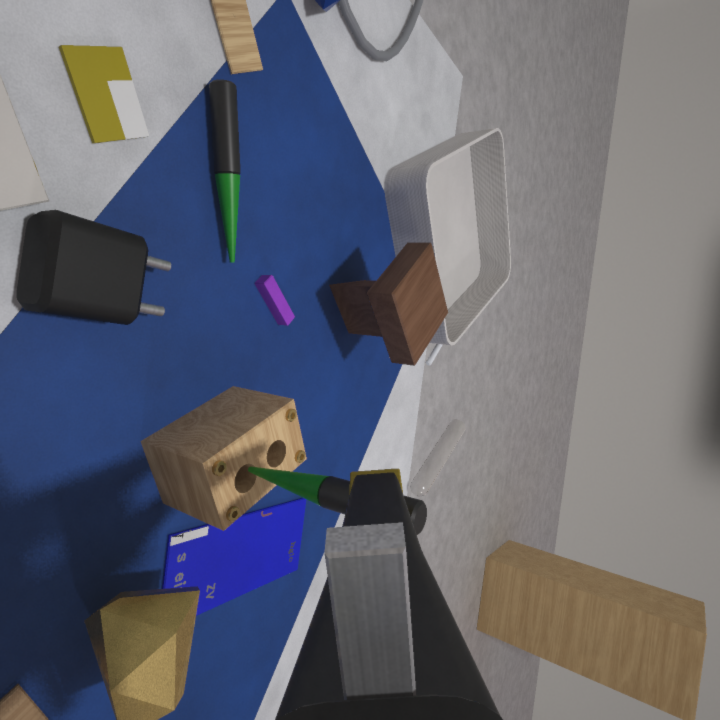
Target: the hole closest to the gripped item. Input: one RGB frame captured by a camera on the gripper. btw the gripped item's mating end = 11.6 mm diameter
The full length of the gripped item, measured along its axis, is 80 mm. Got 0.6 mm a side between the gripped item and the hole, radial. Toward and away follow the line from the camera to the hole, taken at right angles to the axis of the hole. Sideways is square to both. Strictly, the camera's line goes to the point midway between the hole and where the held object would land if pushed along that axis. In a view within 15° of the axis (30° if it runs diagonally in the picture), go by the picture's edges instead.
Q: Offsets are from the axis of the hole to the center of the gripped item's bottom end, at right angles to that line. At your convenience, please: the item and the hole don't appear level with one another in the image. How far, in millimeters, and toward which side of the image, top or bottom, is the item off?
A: Toward the top, 4.2 mm
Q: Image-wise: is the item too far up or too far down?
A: Too far up
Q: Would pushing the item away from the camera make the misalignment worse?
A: No
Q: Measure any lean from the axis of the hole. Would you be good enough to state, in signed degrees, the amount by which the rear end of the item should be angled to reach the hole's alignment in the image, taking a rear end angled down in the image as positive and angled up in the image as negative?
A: +2°
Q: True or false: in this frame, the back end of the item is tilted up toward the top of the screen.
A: True
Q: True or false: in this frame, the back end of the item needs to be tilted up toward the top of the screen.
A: False
